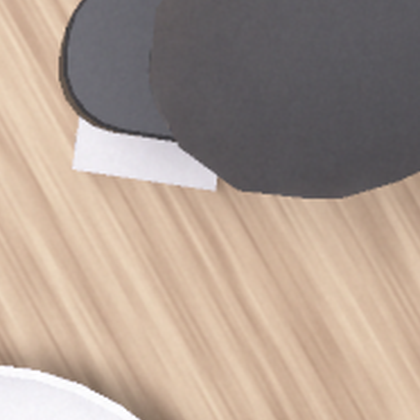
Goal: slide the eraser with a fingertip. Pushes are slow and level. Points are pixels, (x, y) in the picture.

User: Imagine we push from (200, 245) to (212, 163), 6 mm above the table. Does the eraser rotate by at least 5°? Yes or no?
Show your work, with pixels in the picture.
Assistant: In the picture, it goes mostly up.
The center of mass is at (146, 151).
The push's line passes right of the center of mass.
Pushing up, right of the center of mass, turns it counterclockwise.
Answer: Yes
